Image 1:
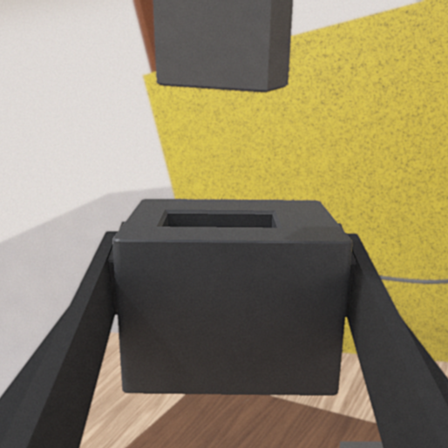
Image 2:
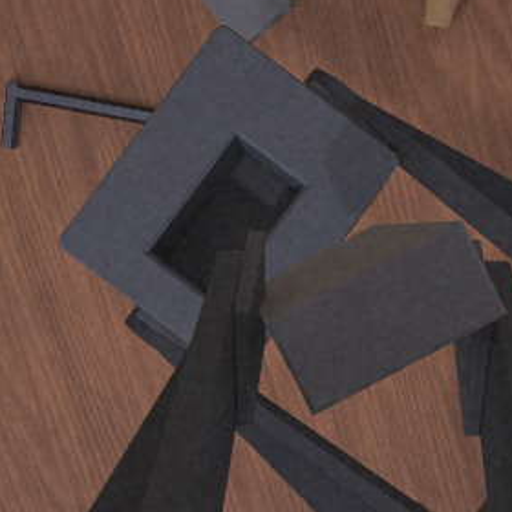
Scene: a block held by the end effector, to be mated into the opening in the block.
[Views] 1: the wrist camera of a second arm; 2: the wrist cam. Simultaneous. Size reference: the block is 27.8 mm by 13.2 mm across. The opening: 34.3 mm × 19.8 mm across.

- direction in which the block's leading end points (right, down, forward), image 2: [-0.11, -0.09, 0.99]
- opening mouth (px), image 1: [219, 218]
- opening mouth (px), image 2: [226, 218]
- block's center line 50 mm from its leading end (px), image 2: [357, 302]
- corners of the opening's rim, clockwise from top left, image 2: [236, 133], [304, 185], [216, 302], [148, 251]
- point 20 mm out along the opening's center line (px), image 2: [218, 211]
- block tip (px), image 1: [222, 86]
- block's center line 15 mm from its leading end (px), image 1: [222, 15]
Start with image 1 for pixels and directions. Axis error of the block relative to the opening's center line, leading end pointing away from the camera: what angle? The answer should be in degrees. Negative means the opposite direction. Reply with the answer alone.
6
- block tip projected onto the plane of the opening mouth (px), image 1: [221, 244]
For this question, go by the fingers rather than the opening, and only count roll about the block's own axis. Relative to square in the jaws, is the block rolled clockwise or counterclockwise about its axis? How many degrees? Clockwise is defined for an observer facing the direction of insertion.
counterclockwise, 29 deg
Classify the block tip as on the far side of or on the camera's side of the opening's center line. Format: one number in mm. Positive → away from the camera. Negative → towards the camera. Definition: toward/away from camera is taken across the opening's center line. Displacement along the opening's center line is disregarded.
-28.1
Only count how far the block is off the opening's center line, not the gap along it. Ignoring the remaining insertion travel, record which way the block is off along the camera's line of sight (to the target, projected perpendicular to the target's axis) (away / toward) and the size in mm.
Toward, 28.1 mm
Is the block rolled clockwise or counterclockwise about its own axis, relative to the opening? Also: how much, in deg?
clockwise, 26 deg
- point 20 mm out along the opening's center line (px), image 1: [220, 152]
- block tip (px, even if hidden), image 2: [326, 286]
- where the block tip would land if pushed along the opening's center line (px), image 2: [324, 288]
